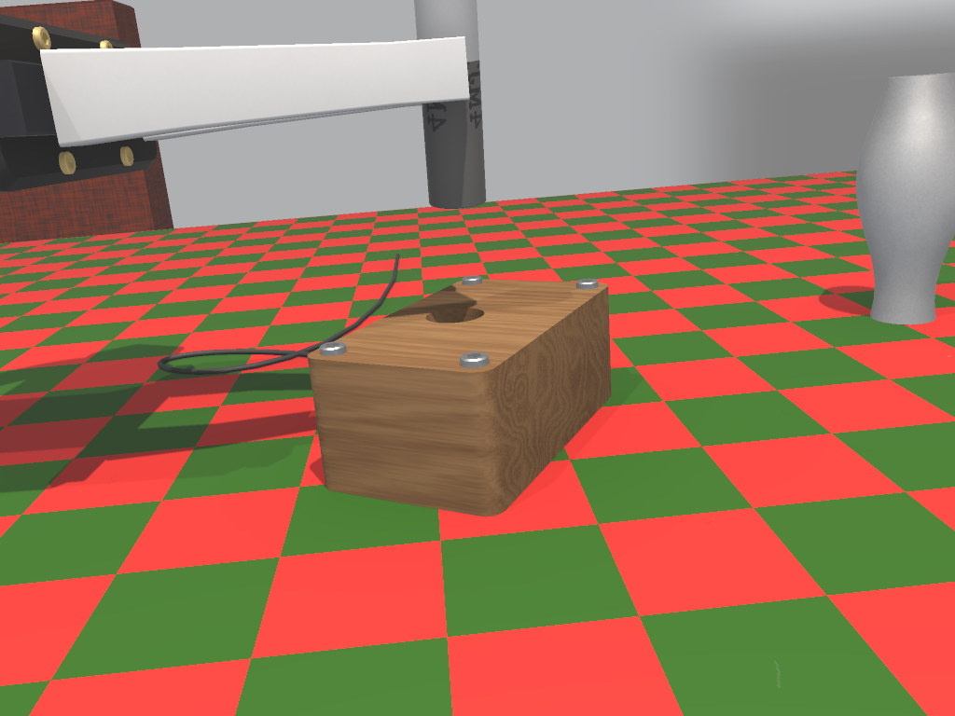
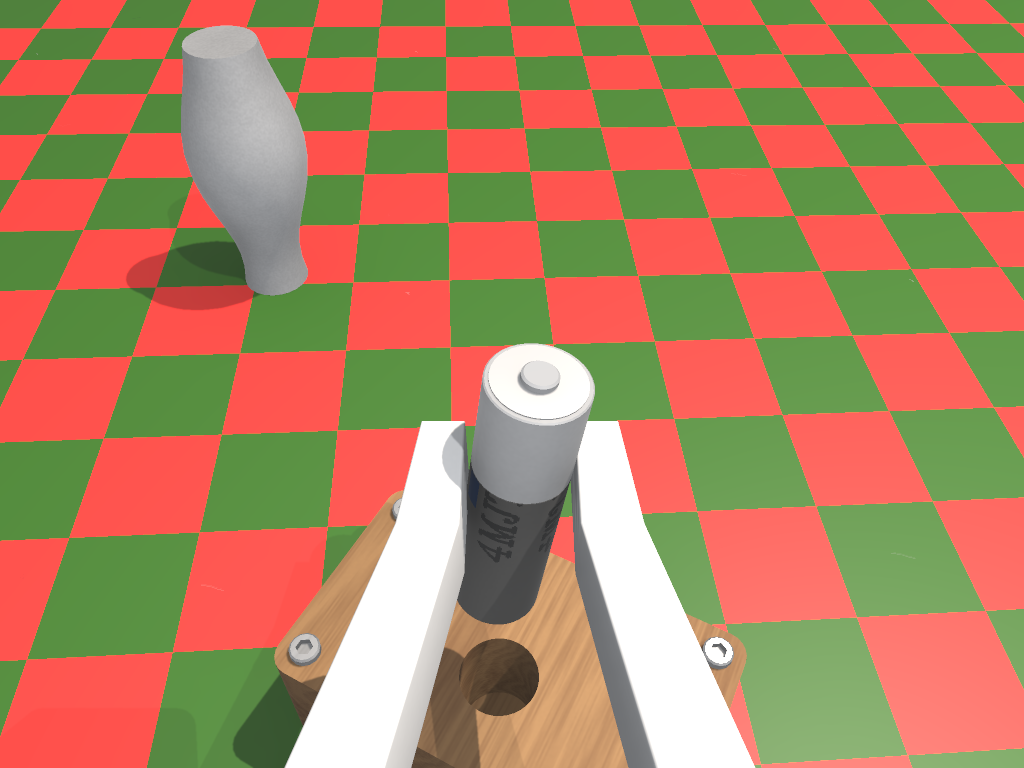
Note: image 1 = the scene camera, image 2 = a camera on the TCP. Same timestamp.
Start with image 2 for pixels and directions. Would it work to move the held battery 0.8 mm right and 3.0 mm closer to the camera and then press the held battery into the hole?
No. Tilt the held battery's top 6.1° left, pivoting on its tip. Then make that move, and slide it straight in.

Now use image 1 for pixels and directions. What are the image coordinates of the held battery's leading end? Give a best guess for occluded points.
(457, 202)

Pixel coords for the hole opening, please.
(455, 315)

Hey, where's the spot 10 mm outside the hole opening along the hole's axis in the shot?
(451, 277)

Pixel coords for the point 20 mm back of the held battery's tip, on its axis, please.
(452, 120)

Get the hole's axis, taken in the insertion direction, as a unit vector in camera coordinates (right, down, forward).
[0.08, 0.95, 0.30]

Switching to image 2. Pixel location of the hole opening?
(499, 676)

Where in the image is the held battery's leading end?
(495, 586)

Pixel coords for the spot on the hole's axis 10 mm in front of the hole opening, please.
(499, 652)

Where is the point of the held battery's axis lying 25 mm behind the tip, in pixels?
(514, 498)

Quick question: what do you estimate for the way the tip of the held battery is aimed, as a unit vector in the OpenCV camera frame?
[-0.13, 0.69, 0.72]

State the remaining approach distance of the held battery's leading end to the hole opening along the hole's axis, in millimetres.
28.6 mm

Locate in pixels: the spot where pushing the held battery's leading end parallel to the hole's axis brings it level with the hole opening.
(495, 660)

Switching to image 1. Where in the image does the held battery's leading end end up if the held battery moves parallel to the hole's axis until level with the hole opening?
(466, 313)
